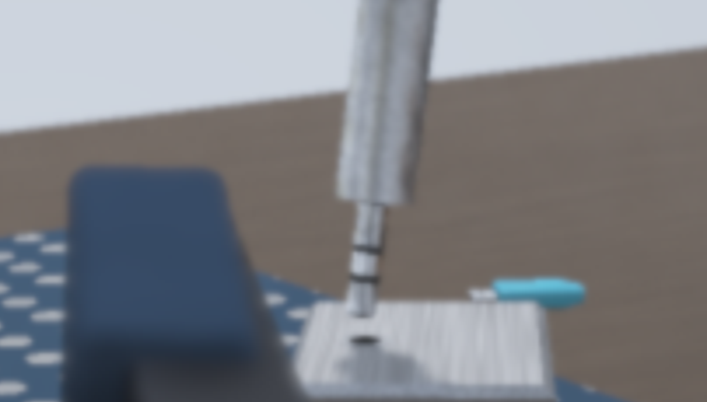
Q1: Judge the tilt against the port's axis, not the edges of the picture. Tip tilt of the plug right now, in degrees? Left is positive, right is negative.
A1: +7°
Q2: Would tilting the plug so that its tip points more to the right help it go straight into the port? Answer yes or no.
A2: yes
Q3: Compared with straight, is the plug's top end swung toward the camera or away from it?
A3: The top end is swung away from the camera.
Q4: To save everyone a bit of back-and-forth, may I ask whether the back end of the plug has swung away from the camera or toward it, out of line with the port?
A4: Away
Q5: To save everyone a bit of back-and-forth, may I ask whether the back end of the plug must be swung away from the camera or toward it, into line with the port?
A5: Toward
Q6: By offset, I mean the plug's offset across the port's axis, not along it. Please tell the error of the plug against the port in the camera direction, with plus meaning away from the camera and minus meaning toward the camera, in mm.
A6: +2.5 mm
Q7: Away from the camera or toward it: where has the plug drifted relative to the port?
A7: Away from it
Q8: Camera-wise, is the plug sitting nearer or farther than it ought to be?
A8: farther
